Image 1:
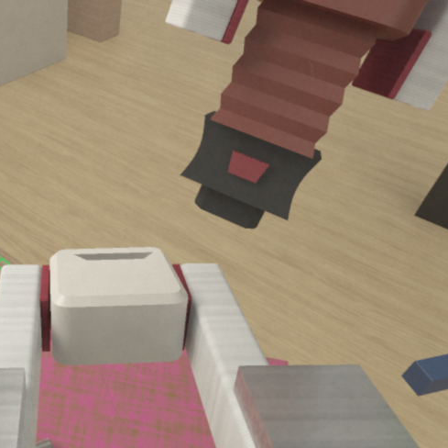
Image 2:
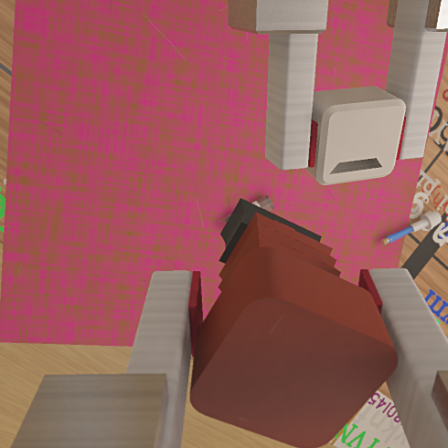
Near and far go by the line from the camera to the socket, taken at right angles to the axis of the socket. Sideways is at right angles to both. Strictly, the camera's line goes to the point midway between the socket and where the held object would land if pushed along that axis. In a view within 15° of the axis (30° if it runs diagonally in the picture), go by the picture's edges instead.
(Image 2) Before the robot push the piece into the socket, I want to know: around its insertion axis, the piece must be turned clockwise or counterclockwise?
Counterclockwise
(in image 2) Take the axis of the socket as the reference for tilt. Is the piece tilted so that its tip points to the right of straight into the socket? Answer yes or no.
yes
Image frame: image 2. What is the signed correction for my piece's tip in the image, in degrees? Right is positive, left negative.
-10°
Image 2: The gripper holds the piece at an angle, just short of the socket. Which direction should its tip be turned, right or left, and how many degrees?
Left, 10 degrees
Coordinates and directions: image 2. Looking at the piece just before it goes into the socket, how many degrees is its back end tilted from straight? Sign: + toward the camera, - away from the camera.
+15°
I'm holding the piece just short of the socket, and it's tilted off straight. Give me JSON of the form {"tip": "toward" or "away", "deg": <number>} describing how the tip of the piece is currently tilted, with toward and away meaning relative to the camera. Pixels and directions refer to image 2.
{"tip": "away", "deg": 15}
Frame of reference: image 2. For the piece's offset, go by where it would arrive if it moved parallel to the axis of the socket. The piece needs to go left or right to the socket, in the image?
Right
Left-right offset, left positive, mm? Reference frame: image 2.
32.8 mm
